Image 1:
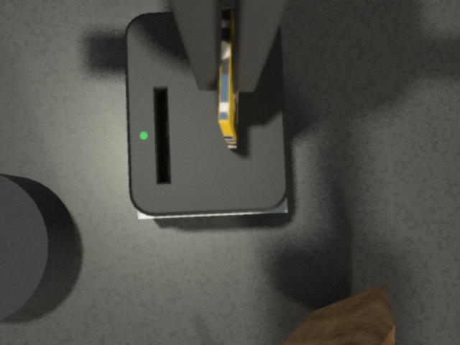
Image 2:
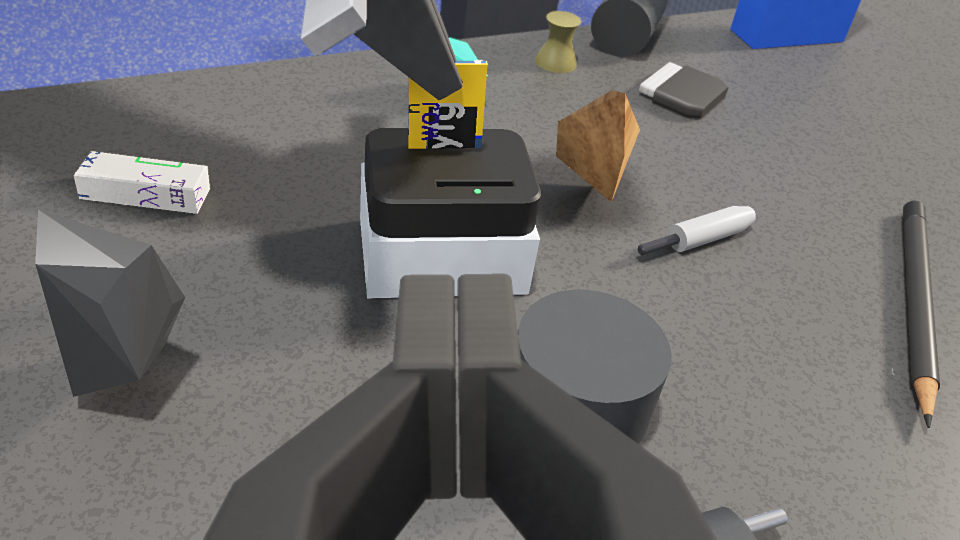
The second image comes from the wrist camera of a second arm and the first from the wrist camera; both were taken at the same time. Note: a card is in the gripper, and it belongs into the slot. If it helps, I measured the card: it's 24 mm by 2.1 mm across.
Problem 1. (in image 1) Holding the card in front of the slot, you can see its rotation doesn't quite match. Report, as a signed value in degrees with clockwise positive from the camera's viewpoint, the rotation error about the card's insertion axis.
+4 degrees
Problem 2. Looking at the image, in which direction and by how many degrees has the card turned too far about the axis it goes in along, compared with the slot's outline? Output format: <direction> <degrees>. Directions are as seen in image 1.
clockwise 4
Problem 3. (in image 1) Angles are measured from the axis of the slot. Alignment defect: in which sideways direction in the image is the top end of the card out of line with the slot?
Left
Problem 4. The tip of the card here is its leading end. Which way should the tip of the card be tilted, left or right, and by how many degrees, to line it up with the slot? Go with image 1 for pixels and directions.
Left, 3 degrees
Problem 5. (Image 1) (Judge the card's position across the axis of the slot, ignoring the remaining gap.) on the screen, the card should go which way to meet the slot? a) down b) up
a
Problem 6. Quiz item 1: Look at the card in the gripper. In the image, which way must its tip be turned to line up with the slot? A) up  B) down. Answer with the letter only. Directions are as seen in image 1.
A
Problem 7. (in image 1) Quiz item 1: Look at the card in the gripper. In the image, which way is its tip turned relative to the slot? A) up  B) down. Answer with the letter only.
B
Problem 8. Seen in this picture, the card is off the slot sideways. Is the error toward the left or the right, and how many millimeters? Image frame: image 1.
Toward the right, 18.7 mm
